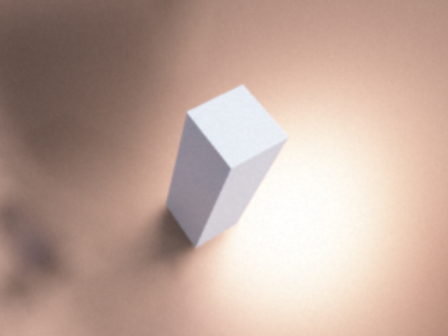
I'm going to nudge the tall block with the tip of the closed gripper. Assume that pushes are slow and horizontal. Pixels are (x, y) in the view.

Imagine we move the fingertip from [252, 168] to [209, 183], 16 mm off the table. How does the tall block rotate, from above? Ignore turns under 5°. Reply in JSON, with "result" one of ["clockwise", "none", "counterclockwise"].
{"result": "counterclockwise"}
